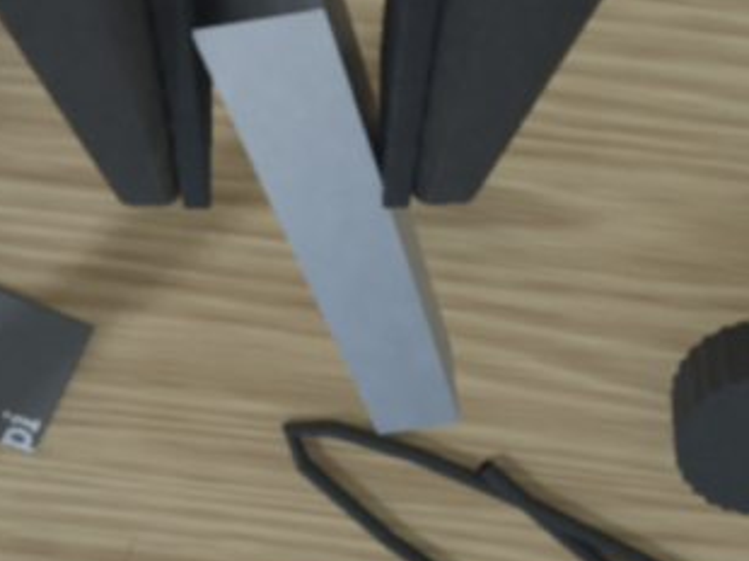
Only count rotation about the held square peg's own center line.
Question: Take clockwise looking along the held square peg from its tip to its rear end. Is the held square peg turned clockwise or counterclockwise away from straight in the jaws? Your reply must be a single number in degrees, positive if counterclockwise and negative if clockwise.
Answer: -5

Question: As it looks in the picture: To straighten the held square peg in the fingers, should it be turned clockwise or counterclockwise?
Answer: Clockwise

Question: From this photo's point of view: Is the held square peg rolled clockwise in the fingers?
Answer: No
